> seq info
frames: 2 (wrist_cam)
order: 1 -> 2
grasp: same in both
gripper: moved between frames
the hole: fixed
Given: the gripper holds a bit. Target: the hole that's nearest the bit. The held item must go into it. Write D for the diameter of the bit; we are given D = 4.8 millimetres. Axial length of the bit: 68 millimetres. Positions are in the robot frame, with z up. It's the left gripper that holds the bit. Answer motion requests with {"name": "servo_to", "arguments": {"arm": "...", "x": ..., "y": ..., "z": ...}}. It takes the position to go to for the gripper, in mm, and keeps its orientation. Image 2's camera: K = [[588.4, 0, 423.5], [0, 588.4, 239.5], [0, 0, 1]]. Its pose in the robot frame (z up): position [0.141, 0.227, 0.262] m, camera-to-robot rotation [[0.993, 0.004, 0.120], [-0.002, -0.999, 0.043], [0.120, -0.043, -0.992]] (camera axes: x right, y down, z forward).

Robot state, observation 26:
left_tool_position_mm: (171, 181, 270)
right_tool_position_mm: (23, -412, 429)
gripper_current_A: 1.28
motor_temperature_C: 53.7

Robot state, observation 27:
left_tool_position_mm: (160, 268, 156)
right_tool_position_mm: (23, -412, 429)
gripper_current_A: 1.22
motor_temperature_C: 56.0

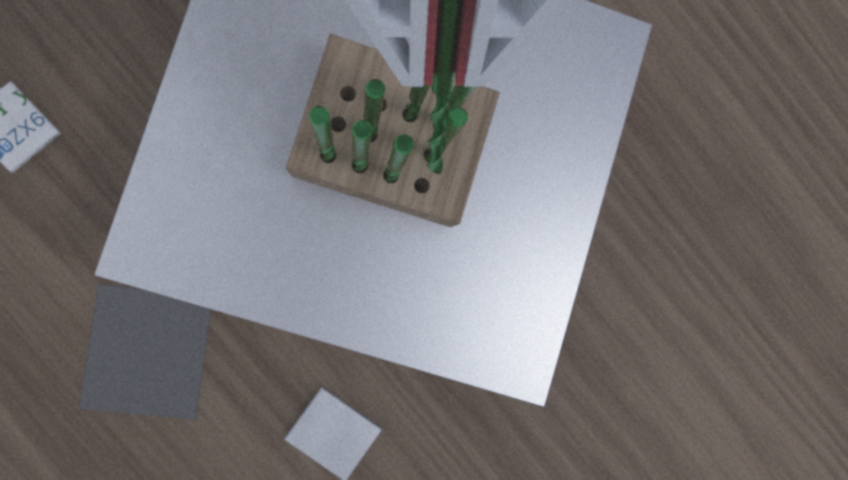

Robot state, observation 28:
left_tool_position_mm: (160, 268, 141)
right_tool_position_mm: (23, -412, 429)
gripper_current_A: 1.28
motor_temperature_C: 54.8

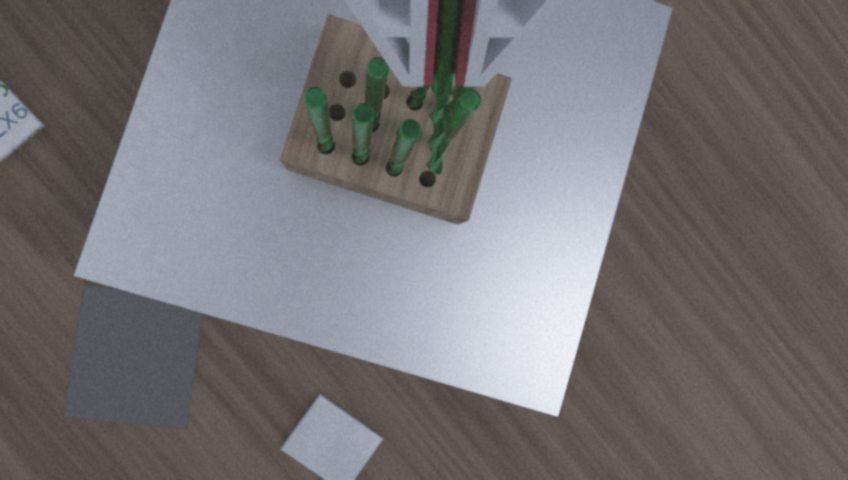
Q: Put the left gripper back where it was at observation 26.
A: {"name": "servo_to", "arguments": {"arm": "left", "x": 171, "y": 181, "z": 270}}
